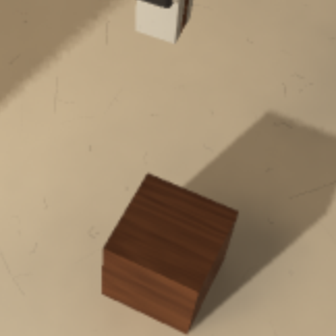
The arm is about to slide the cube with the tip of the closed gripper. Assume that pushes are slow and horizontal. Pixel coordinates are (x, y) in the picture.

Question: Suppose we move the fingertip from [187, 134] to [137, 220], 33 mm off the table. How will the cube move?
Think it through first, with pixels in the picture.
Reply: In the picture, it goes mostly down.
The center of mass is at [167, 254]. Projected to the push's height, it's at [170, 238].
The push's line passes left of the center of mass.
Pushing down, left of the center of mass, turns it counterclockwise.
Answer: It slides, and turns counterclockwise by about 30° (seen from above).
